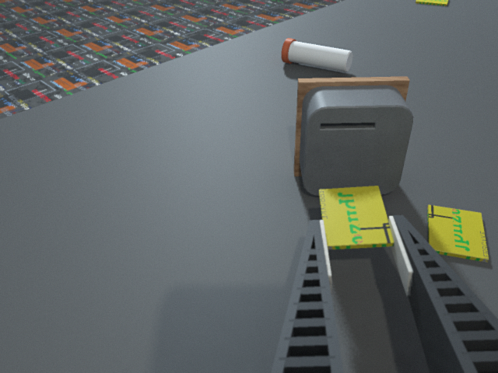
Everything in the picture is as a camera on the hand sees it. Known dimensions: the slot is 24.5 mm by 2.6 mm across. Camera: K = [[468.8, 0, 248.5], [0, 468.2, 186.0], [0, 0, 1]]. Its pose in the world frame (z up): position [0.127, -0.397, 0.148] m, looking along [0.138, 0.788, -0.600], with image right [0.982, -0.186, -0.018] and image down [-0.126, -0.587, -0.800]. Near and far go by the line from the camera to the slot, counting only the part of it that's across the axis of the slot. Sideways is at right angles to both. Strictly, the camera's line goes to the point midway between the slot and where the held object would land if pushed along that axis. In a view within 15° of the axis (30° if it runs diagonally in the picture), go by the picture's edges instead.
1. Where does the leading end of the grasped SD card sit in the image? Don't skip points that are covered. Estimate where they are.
(348, 189)

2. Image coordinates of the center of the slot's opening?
(347, 126)

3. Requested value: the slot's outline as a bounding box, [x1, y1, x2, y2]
[320, 123, 375, 129]

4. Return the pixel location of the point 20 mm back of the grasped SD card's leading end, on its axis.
(355, 223)

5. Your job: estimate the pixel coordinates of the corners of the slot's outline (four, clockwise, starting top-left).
(320, 124), (375, 123), (374, 128), (320, 129)

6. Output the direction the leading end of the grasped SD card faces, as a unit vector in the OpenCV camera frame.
[0.03, -0.64, 0.77]

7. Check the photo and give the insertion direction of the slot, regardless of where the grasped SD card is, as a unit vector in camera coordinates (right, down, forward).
[-0.01, -0.60, 0.80]

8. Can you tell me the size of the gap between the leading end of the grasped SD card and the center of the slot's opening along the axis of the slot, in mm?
31.8

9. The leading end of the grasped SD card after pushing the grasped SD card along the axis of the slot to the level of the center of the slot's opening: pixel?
(336, 148)

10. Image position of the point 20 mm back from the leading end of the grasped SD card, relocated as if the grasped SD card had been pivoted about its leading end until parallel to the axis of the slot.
(357, 221)

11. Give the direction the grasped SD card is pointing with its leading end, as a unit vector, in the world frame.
[0.22, 0.97, 0.05]

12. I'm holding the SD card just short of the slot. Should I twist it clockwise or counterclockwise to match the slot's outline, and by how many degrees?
Clockwise, 5 degrees.

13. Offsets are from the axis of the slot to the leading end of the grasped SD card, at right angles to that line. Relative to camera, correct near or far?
Near

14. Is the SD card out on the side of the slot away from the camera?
Yes

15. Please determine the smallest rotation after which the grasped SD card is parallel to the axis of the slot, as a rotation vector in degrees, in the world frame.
[-3, 0, 2]

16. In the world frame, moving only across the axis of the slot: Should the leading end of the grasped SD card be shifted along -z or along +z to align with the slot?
+z

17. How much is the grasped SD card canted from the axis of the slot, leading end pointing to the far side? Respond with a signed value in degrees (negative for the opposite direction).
-2

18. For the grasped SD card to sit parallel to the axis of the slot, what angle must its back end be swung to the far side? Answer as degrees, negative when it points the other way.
-2

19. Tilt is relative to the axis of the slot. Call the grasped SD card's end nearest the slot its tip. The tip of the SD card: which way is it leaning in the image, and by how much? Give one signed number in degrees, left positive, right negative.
-3°

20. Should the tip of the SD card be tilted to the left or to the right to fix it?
The tip should be tilted to the left.

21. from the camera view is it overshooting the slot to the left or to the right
to the left
